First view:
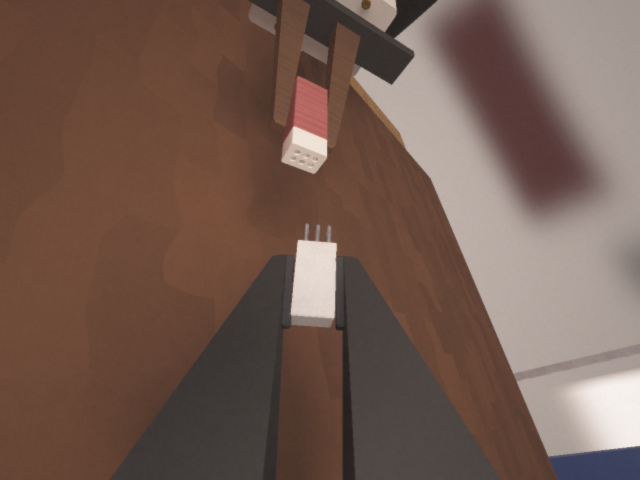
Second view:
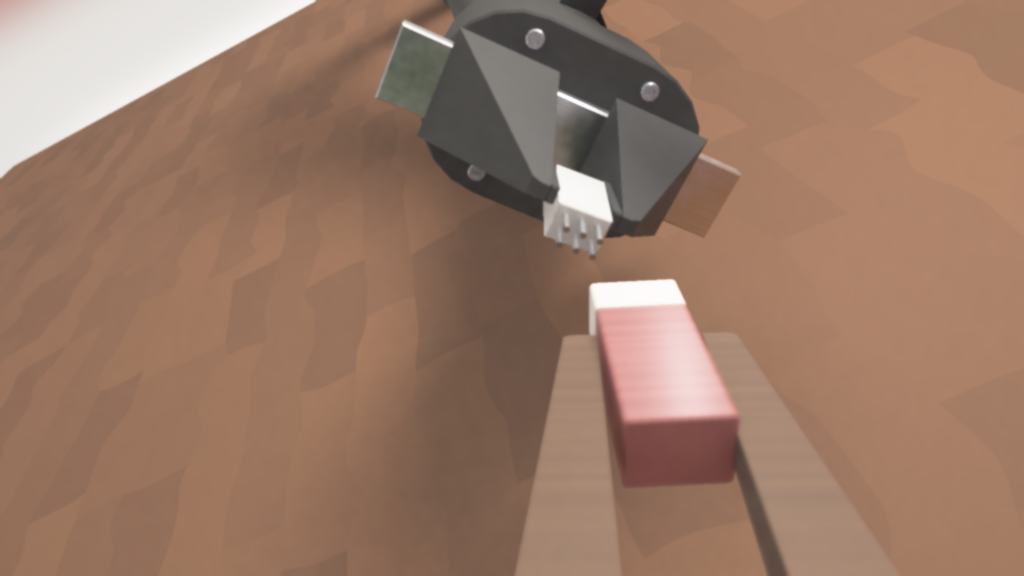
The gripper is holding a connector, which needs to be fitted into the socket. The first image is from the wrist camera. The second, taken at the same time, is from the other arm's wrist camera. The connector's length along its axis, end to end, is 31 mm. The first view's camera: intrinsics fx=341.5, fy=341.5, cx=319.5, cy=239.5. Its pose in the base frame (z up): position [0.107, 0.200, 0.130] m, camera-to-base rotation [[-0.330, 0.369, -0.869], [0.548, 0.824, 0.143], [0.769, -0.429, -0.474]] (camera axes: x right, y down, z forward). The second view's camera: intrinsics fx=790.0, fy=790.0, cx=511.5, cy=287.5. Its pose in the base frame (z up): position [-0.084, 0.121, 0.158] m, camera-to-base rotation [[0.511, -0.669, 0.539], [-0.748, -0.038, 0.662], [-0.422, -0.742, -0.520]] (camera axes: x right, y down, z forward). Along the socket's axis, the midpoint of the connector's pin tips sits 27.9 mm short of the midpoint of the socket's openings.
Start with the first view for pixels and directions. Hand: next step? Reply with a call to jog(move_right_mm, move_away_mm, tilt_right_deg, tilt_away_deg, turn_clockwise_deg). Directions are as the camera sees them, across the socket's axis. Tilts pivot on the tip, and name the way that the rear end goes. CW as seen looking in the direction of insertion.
jog(-5.4, -2.1, 2, 2, 24)
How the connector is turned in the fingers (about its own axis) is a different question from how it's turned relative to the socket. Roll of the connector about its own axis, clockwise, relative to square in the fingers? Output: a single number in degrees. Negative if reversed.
2.9
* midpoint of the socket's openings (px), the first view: [304, 159]
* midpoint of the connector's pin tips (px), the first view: [317, 229]
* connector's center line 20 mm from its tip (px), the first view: [313, 285]
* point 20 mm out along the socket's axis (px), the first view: [301, 204]
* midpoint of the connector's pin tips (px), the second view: [579, 243]
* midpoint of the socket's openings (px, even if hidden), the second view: [631, 310]
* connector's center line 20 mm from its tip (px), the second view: [575, 205]
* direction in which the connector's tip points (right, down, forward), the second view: [-0.03, 0.46, -0.89]
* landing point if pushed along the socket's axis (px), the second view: [596, 309]
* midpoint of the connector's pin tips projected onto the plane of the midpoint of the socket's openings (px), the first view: [319, 164]
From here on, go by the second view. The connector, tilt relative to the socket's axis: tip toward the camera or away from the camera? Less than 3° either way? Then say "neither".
neither
